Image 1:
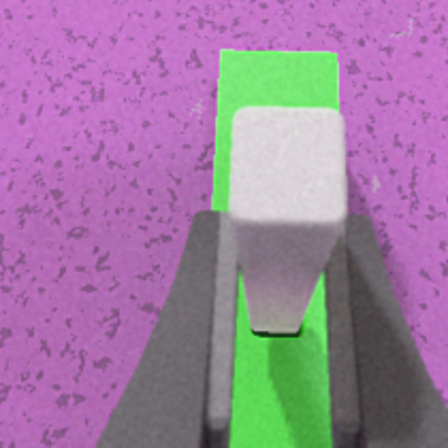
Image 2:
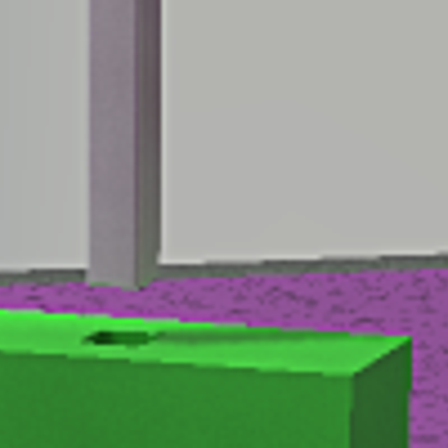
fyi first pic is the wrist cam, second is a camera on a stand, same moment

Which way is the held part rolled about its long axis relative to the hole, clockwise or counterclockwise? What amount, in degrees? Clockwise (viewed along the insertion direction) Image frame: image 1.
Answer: 0.0°
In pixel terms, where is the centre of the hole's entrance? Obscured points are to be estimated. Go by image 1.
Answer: (277, 306)
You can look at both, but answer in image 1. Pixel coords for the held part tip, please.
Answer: (275, 303)
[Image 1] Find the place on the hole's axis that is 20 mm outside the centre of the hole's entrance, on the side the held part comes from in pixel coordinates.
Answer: (279, 290)
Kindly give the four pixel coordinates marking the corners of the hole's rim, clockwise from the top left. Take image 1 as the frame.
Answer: (251, 276), (304, 278), (304, 338), (249, 336)
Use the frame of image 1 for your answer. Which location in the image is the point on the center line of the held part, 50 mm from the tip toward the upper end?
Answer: (280, 247)
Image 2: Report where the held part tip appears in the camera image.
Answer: (123, 281)
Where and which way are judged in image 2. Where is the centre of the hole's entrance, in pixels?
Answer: (122, 337)
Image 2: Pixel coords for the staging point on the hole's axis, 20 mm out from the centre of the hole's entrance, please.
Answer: (122, 171)
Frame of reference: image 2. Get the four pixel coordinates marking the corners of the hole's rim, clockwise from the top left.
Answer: (77, 342), (104, 328), (166, 332), (140, 346)
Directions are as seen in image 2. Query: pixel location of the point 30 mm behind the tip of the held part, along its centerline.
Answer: (124, 28)
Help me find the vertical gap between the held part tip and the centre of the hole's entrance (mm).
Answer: 7 mm
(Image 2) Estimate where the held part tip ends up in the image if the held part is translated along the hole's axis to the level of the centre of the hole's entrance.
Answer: (123, 338)
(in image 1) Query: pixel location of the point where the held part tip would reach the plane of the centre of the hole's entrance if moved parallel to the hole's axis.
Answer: (274, 308)
